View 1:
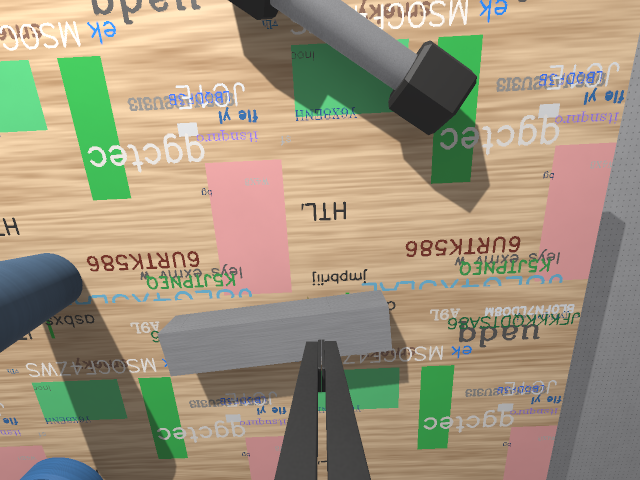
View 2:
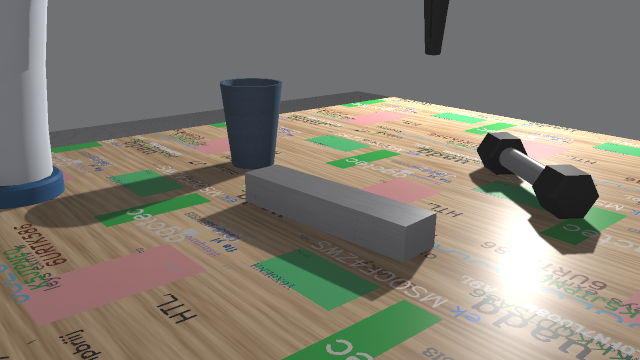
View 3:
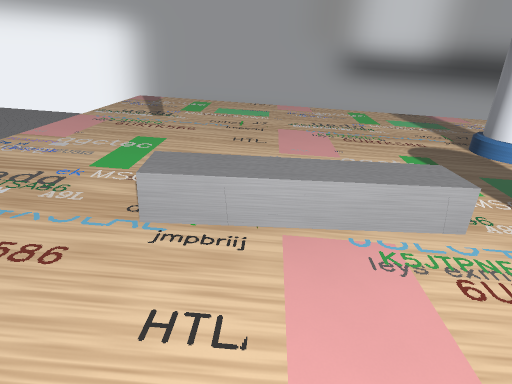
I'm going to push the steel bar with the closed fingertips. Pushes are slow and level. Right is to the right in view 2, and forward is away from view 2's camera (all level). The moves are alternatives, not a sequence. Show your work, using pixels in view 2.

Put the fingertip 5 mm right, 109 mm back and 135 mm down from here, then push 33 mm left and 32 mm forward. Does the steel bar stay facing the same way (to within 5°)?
Center of mass: (331, 206)
Path: (453, 249) to (404, 232)
The line of the push goes through the center of mass.
That leaves almost no lever to turn it.
Answer: Yes.

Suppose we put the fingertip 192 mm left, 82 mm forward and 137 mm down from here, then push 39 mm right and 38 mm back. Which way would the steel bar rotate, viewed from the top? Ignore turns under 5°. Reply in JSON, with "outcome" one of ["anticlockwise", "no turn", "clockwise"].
Center of mass: (331, 206)
Path: (231, 174) to (264, 185)
Looking along the push, its line passes 1 mm right of the center of mass.
That leaves almost no lever to turn it.
Answer: {"outcome": "no turn"}

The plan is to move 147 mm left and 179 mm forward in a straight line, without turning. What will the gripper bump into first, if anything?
Path of the gripper's tip: (432, 54) to (278, 38)
Height above the table: 150 mm to 150 mm
Nothing is in the way.
Answer: Nothing
